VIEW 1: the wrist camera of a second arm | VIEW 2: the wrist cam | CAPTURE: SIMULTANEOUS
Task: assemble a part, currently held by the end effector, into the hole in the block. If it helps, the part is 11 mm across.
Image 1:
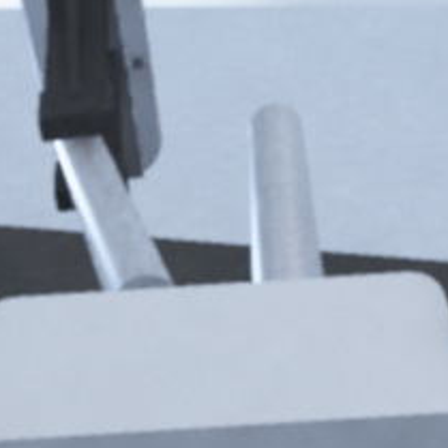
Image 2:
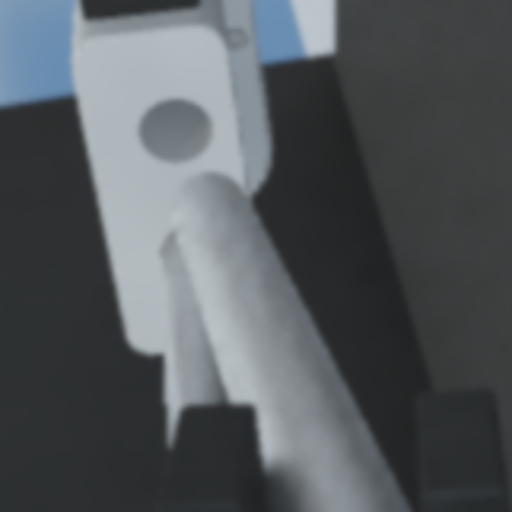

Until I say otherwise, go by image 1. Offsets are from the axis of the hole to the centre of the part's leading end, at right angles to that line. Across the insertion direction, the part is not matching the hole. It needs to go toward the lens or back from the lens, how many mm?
Toward the lens, 4 mm.
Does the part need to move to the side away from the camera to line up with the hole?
No
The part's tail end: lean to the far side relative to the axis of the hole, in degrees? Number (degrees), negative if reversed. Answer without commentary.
10
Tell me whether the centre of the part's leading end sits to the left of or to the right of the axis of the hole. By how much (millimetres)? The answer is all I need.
right, 1 mm
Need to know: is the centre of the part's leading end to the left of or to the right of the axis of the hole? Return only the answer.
right
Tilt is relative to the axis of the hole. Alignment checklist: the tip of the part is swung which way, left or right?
right
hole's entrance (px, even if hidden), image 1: (125, 374)
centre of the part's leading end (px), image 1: (145, 307)
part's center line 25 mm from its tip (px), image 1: (122, 249)
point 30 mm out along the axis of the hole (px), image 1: (144, 262)
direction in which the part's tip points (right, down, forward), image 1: [0.28, 0.33, -0.90]
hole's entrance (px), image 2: (176, 131)
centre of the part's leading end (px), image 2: (209, 209)
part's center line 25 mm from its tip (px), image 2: (232, 264)
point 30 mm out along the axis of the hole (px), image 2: (182, 239)
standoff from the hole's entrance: 23 mm
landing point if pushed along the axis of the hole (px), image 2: (202, 129)
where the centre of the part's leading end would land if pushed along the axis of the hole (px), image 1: (130, 398)
